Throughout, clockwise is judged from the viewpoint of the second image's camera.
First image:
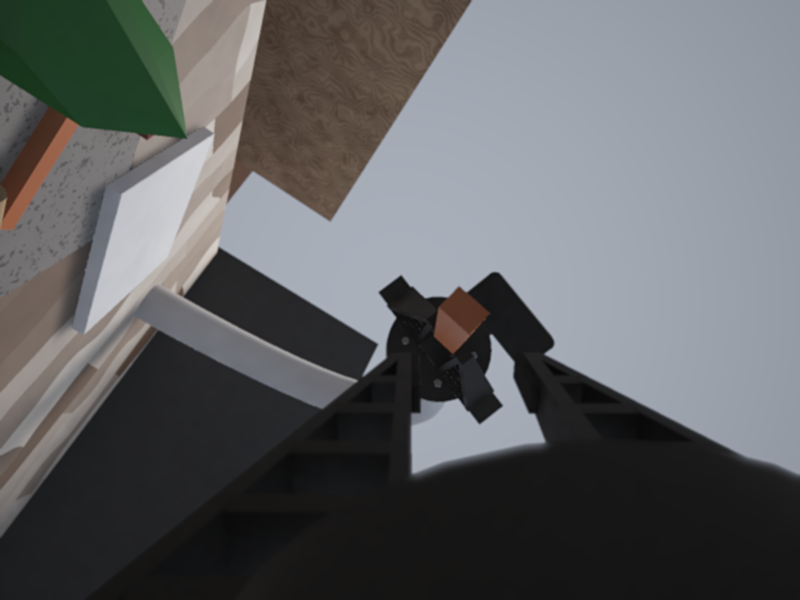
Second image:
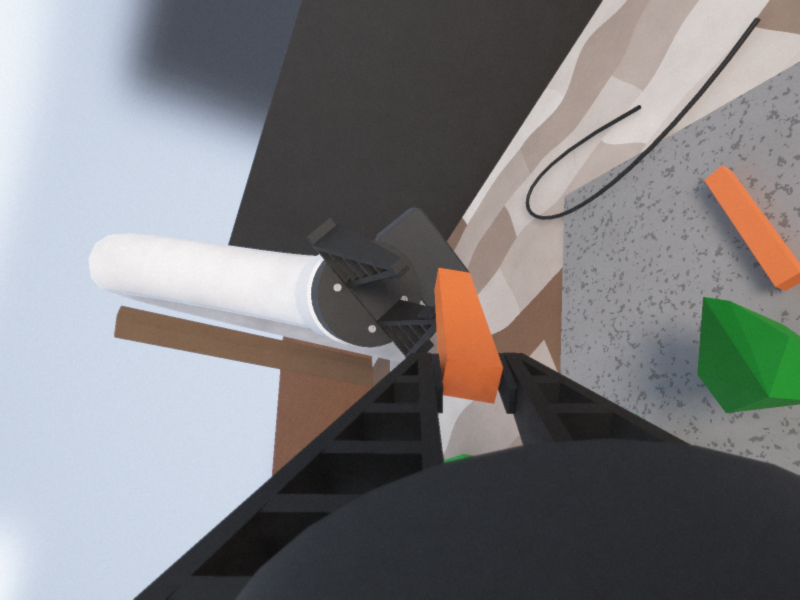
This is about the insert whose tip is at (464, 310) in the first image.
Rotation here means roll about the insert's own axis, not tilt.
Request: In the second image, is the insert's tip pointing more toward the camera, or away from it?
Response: Away
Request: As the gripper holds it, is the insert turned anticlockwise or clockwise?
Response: Clockwise
